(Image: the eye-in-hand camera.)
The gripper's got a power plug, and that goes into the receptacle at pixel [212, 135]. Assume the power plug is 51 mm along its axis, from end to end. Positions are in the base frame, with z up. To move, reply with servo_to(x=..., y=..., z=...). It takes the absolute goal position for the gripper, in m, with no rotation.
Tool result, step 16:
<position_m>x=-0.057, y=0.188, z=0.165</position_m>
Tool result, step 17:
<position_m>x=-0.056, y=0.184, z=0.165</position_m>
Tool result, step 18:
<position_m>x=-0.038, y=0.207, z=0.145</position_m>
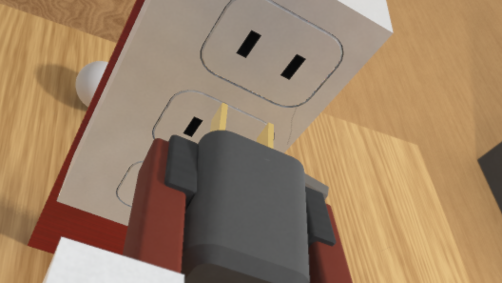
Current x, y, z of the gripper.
x=-0.038, y=0.207, z=0.145

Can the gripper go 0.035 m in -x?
servo_to(x=-0.073, y=0.207, z=0.145)

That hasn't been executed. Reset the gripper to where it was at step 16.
servo_to(x=-0.057, y=0.188, z=0.165)
